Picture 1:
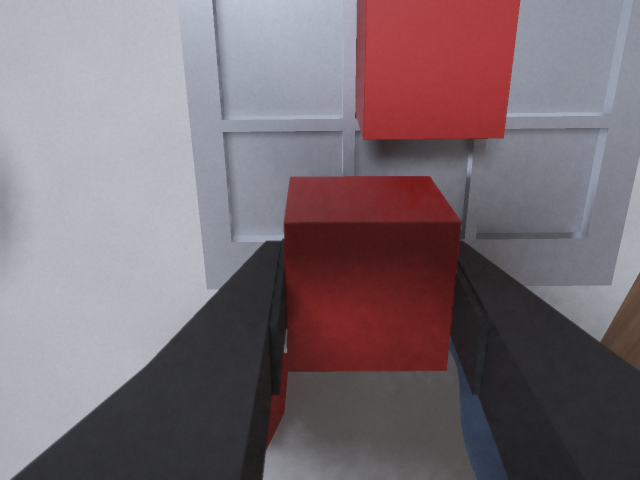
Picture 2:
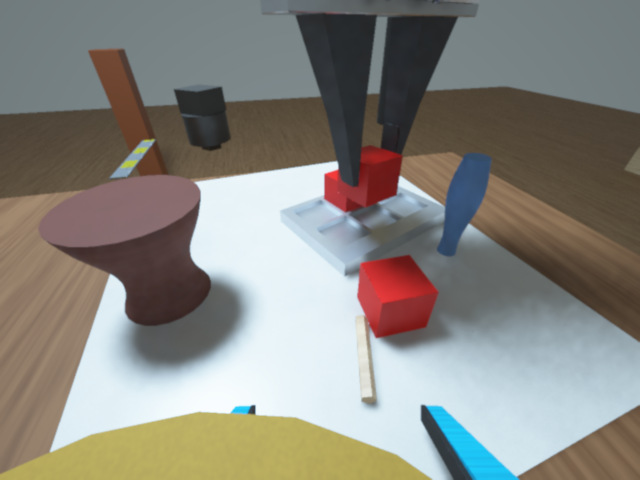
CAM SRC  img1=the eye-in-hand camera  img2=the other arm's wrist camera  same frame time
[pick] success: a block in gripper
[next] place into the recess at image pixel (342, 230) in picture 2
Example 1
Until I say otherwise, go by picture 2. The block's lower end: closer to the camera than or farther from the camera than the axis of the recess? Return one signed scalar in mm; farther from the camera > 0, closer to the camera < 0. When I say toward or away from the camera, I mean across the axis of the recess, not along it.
9.9

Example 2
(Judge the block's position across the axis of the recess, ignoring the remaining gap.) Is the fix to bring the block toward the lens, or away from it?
Toward the lens, 9.9 mm.

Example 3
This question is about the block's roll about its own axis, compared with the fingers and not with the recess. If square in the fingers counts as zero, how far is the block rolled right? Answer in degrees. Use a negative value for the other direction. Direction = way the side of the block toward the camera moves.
0.0

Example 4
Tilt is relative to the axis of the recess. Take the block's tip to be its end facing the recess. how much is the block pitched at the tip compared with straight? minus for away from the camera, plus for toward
+1.5°

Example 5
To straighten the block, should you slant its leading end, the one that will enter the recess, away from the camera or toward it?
away

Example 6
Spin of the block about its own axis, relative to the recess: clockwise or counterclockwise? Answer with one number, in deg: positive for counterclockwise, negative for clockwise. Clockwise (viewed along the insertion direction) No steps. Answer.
-0.6

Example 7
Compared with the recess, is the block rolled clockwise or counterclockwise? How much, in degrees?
0.6° clockwise
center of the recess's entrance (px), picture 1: [284, 188]
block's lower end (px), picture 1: [358, 240]
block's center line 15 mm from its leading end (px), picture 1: [363, 269]
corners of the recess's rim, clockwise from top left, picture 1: [222, 132], [342, 130], [342, 240], [231, 242]
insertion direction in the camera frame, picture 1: [0.00, -0.40, 0.92]
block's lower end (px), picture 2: [366, 193]
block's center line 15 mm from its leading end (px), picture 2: [368, 173]
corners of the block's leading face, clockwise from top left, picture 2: [337, 192], [367, 181], [396, 195], [365, 207]
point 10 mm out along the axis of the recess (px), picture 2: [343, 219]
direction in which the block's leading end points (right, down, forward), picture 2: [0.01, 0.82, 0.58]
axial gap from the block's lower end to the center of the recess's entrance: 26.8 mm
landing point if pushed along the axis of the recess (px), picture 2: [363, 224]
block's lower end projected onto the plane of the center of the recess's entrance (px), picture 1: [352, 200]

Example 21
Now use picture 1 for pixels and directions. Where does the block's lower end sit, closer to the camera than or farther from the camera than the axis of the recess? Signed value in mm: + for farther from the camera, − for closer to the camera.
3.1

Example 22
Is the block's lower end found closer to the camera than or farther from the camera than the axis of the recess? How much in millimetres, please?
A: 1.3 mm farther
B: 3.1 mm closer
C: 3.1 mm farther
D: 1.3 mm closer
C
